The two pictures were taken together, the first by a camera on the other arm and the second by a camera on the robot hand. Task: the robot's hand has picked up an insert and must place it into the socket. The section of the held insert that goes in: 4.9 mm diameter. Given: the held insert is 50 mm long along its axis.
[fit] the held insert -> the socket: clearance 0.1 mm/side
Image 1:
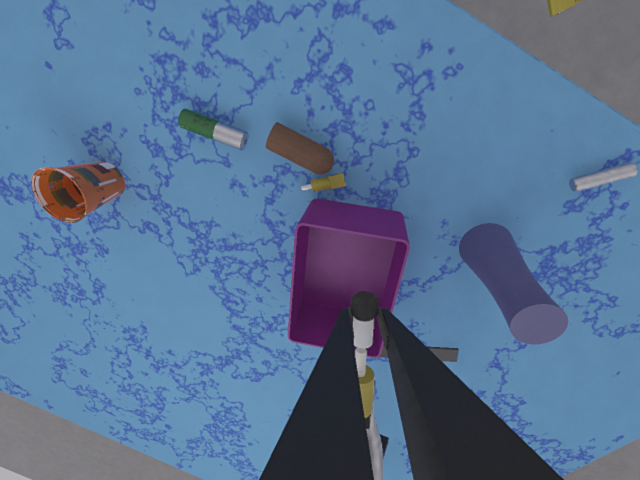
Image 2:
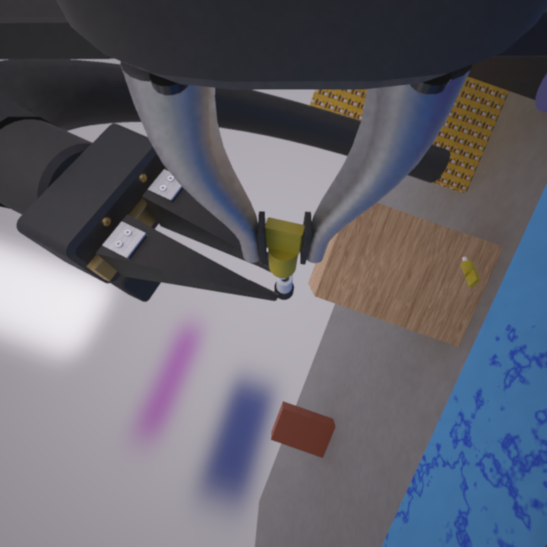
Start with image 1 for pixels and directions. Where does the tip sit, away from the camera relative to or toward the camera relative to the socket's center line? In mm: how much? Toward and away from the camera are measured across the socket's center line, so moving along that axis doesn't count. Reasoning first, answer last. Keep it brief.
Image 1: tip at (361, 350), socket at (362, 342)
Image 2: tip at (282, 275), socket at (284, 277)
Let g be the gap along the axis, d the offset away from image 1's camera, and s the offset to the right in image 1
s ≈ -0.3 mm
In image 1 it looks 3.2 mm out along the axis: 0.8 g - 0.59 d = 3.2
In image 2 it looks -1.5 mm across the axis (right is positive): 0.97 d + 0.23 s = -1.5
Solving: g = 2.9 mm, d = -1.5 mm
=> toward, 1.5 mm
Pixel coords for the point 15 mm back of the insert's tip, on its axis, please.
(359, 376)
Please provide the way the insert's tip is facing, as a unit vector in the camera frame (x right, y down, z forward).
[0.01, -0.95, -0.32]
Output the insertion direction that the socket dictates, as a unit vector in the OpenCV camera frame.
[0.01, -0.95, -0.32]
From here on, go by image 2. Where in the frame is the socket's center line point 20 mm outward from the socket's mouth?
(286, 262)
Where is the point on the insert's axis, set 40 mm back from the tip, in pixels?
(284, 238)
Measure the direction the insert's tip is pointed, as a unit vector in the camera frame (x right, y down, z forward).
[0.01, 0.39, 0.92]
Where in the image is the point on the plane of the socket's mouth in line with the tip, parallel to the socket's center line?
(282, 277)
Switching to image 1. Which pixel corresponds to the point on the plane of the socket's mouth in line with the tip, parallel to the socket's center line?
(361, 344)
